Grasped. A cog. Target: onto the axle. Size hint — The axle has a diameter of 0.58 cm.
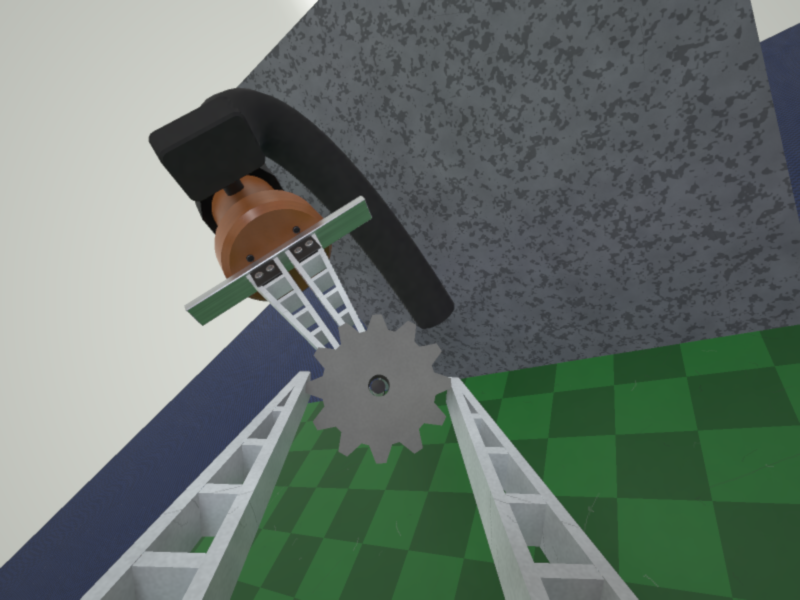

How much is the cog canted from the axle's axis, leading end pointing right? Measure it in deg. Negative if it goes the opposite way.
0
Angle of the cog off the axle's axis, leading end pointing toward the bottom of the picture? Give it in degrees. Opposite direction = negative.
0
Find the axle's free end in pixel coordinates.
[378, 386]
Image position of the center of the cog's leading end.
[378, 388]
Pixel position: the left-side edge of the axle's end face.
[371, 386]
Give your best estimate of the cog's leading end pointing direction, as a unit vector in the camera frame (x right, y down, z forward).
[-0.03, 0.26, 0.96]
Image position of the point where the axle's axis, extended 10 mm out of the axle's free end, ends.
[378, 384]
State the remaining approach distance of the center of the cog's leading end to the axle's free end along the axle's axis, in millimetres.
Unclear from nearly end-on: roughly 0 to 12 mm. A look from the side would settle it.
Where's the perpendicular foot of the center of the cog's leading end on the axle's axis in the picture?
[378, 386]
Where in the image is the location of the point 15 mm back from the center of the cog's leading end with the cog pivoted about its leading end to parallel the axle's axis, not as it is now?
[378, 386]
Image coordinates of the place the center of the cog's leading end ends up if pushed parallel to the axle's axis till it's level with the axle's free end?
[378, 388]
